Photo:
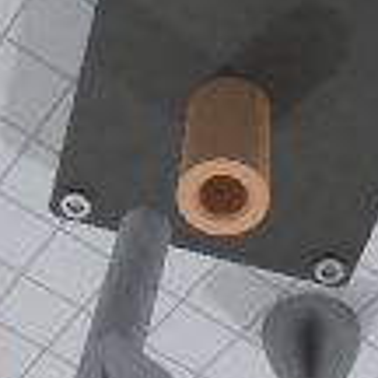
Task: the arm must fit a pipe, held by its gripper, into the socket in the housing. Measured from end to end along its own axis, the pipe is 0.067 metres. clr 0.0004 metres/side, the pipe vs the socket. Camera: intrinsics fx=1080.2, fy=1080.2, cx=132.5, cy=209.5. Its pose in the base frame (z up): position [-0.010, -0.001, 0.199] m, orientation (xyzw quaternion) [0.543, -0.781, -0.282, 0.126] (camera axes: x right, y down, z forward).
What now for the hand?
Tilt the pipe's back end 4 degrees right and 5 degrees to the near side, pivoting on its leading end. Shift the pipe 11.7 mm right and 9.6 mm to the far side. Then guide it straight in.
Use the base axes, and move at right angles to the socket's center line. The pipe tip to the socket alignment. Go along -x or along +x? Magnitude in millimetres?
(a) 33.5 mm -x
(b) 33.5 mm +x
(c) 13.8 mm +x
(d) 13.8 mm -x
d
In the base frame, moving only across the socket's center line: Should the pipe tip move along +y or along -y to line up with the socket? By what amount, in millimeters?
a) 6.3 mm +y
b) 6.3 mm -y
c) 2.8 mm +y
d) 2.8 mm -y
b
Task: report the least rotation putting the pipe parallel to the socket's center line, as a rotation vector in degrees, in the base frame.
[6, 3, 0]
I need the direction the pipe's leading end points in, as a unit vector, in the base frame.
[0.05, -0.10, -0.99]
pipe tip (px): (146, 228)
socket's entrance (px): (222, 198)
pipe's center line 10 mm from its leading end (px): (134, 273)
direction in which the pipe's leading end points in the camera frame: [0.18, -0.63, 0.75]
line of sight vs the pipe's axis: 42 degrees
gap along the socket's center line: 24.1 mm
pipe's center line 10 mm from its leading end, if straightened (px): (139, 269)
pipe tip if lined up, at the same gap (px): (216, 286)
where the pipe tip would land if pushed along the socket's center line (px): (160, 144)
